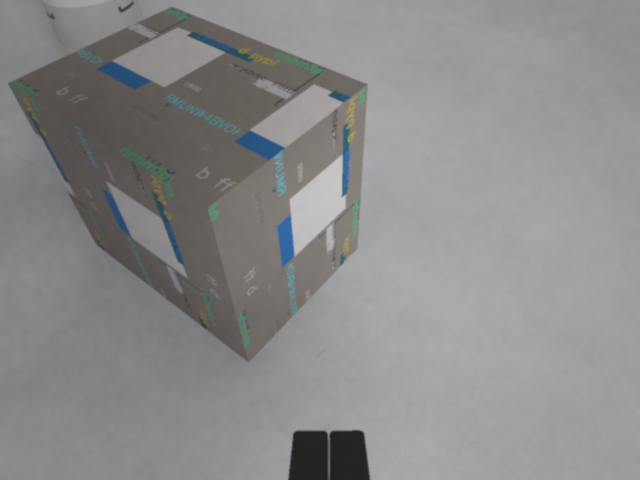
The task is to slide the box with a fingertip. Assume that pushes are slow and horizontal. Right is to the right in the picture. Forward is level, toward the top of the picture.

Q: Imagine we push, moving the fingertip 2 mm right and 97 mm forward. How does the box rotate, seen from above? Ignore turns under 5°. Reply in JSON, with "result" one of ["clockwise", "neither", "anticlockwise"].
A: {"result": "anticlockwise"}
